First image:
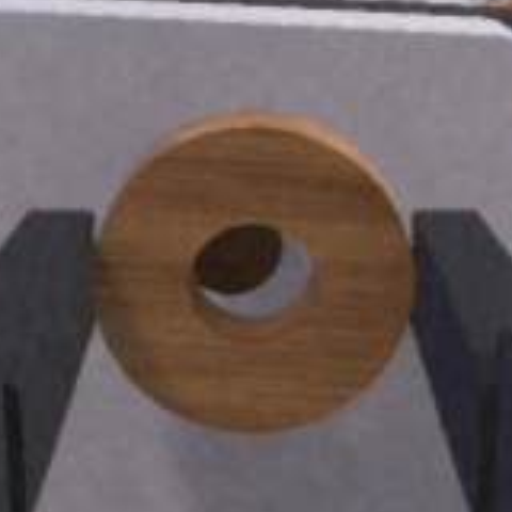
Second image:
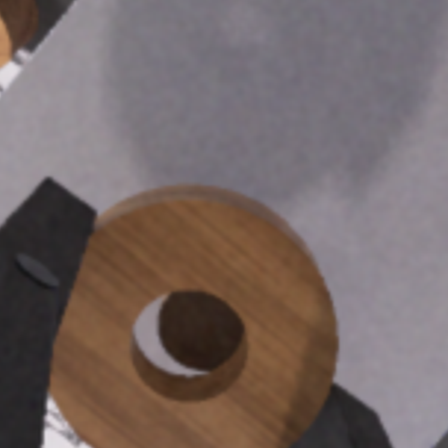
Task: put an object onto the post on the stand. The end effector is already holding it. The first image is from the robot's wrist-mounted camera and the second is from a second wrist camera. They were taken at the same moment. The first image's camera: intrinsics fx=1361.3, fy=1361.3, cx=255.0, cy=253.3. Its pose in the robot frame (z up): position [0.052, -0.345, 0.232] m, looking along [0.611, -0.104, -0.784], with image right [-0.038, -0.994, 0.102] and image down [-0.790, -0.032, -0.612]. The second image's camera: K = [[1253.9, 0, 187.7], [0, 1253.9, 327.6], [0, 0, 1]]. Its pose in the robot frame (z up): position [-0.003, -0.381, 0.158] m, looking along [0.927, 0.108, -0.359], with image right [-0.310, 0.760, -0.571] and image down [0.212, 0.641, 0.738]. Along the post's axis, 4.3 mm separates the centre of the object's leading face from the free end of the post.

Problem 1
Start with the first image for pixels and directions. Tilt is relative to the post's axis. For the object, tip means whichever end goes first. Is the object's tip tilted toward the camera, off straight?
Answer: No.
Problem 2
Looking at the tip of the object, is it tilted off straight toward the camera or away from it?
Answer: Away
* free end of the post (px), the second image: (204, 325)
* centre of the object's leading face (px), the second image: (189, 322)
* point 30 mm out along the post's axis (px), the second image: (199, 376)
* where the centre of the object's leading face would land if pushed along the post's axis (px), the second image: (190, 316)
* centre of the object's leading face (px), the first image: (252, 258)
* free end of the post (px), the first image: (232, 248)
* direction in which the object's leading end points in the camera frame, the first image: [0.00, -0.30, 0.95]
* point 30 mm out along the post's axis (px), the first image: (251, 345)
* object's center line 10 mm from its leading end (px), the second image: (189, 345)
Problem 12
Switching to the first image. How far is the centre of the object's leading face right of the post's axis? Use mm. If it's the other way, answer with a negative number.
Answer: 2.3
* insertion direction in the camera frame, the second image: [0.03, -0.20, 0.98]
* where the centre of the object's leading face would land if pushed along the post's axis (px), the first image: (250, 246)
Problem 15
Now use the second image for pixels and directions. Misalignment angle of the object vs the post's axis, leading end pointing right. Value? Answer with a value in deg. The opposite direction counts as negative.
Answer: -2
